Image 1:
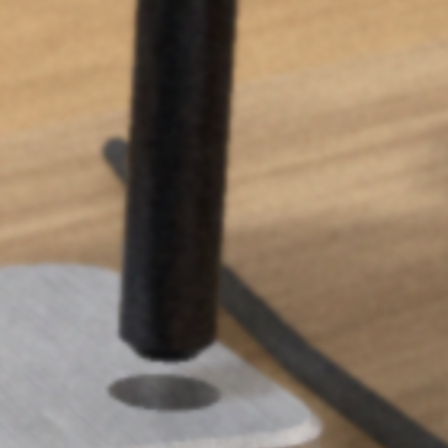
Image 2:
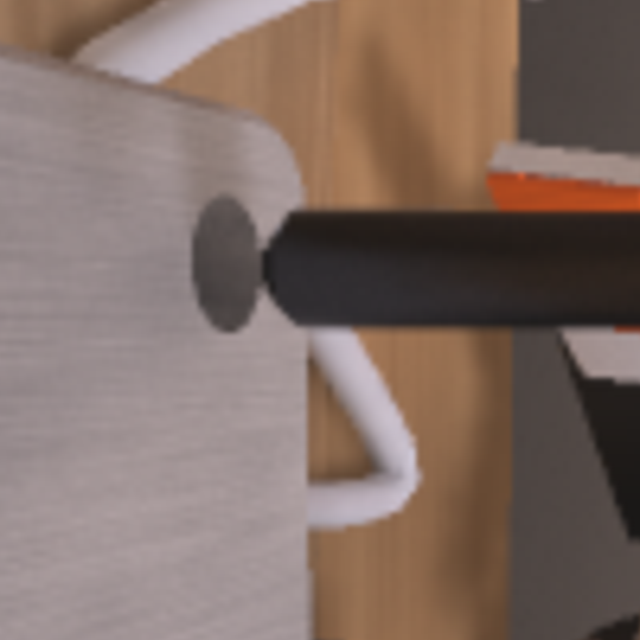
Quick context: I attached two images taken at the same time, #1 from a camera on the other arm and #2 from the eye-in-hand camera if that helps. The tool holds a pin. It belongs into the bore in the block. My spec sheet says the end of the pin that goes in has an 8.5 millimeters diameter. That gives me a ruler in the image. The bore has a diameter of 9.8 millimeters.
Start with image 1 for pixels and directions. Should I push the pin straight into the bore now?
Yes. It's lined up and straight, so push it straight in.
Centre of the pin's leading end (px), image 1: (166,353)
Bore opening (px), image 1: (164,392)
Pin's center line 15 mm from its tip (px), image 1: (176,183)
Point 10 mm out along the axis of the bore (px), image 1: (172,281)
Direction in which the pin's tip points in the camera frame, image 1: [-0.09, 0.97, 0.21]
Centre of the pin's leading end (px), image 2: (281,268)
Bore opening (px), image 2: (228,264)
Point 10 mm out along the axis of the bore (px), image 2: (367,264)
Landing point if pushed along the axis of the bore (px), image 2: (230,268)
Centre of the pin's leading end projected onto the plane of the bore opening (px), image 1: (163,393)
